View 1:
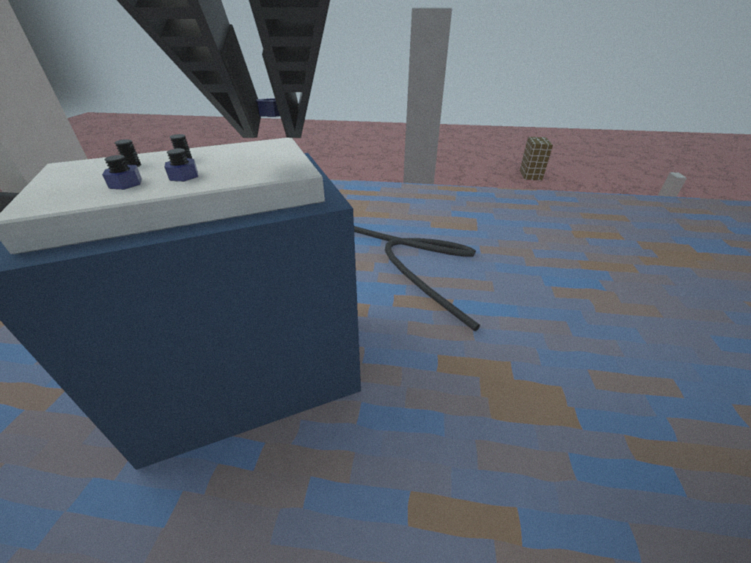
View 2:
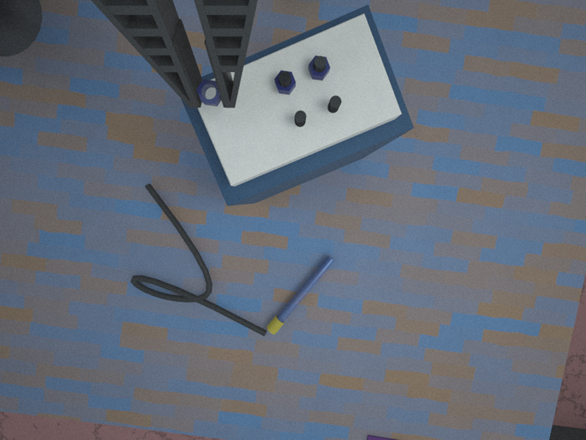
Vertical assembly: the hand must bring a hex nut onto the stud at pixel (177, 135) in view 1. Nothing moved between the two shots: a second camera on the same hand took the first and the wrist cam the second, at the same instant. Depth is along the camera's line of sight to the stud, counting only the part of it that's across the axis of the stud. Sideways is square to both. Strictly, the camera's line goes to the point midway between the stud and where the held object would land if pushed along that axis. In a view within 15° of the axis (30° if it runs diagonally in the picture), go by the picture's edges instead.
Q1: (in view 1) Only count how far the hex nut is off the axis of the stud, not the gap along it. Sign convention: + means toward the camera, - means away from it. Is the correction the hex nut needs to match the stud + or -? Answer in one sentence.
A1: The correction is -.
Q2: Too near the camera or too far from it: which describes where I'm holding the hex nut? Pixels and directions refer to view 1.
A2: Too near the camera.
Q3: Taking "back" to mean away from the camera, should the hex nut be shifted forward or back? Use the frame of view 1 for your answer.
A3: back
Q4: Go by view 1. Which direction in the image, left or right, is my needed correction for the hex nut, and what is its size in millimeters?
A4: Left, 35.1 mm
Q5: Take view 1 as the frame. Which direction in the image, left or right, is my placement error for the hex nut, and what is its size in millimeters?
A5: Right, 35.1 mm
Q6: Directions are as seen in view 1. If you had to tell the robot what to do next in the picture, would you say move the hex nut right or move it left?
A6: I'd say move it left.
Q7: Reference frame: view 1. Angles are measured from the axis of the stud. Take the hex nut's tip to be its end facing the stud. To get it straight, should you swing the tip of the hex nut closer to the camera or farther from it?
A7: farther
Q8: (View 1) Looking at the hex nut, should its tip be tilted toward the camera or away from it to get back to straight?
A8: away
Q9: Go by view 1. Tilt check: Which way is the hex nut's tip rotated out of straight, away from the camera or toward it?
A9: The tip is rotated 5° toward the camera.
